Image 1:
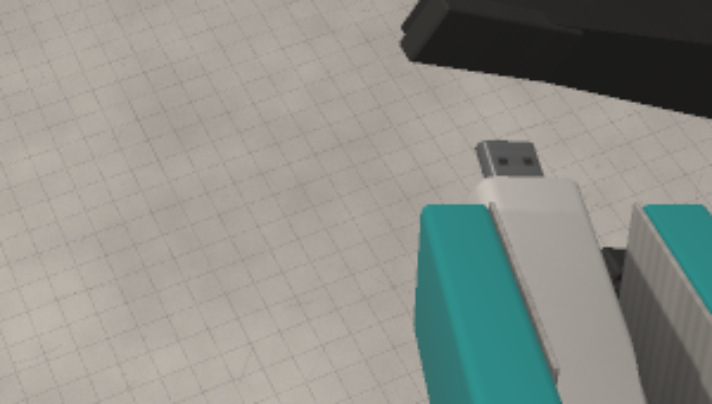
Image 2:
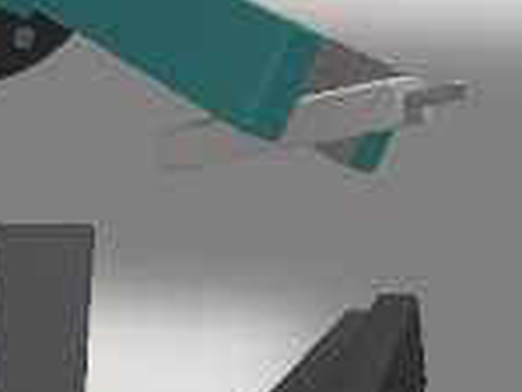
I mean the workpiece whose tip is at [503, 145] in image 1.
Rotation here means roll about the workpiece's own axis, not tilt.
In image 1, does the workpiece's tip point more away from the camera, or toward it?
away

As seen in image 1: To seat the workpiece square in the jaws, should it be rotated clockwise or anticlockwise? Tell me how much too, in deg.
anticlockwise, 18.7°

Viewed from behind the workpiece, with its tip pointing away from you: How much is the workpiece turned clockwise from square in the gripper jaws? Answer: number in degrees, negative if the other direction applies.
+18.7

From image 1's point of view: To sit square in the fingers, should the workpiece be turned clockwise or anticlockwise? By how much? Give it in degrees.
anticlockwise, 18.7°

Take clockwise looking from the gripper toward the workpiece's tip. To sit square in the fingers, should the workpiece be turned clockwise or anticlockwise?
anticlockwise
